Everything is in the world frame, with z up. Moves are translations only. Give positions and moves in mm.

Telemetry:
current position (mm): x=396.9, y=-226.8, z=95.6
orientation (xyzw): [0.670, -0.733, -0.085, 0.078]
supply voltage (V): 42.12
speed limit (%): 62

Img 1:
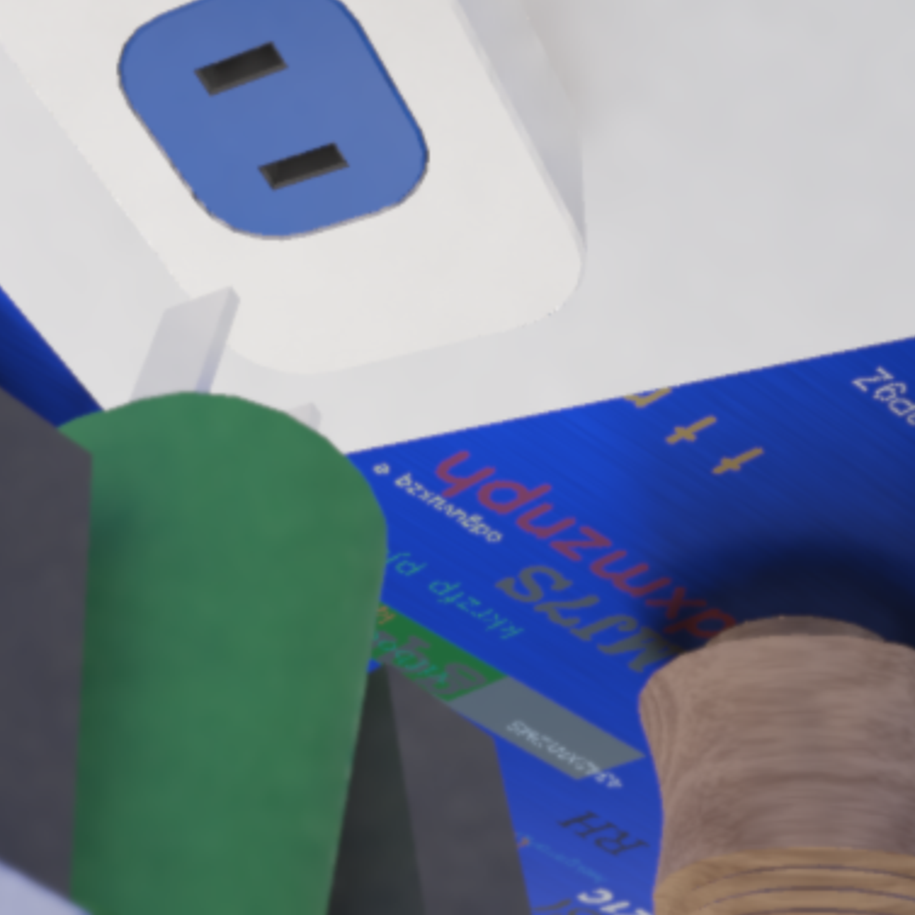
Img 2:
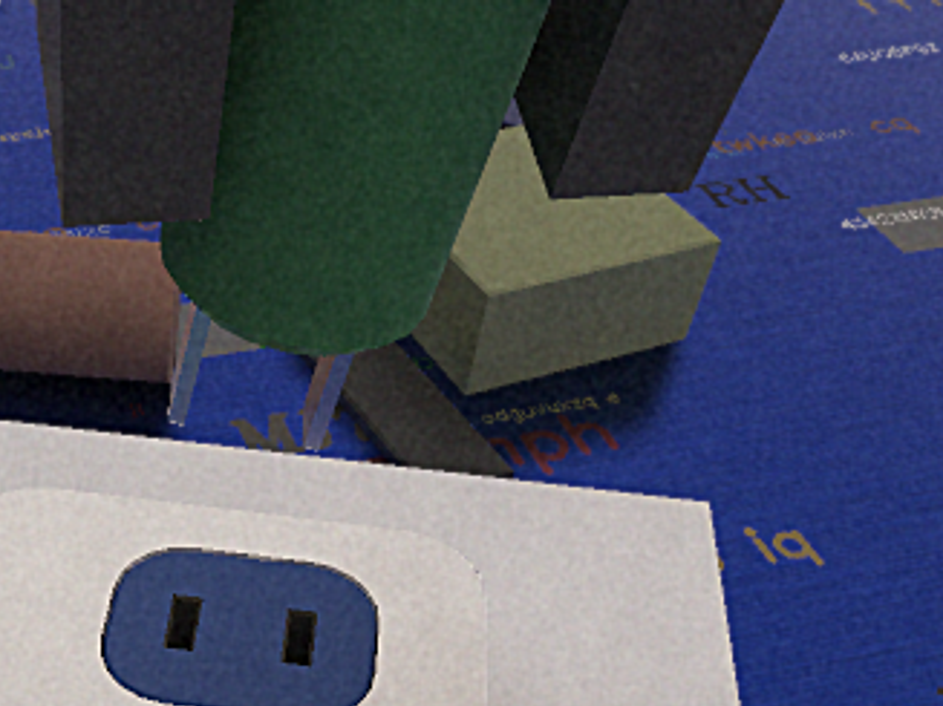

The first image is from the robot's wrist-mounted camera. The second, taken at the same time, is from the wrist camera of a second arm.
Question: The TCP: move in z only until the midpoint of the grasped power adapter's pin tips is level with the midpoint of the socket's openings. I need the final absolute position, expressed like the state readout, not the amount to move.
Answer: x=396.9, y=-226.8, z=66.9
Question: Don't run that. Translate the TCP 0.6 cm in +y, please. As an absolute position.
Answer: x=396.9, y=-220.8, z=95.6
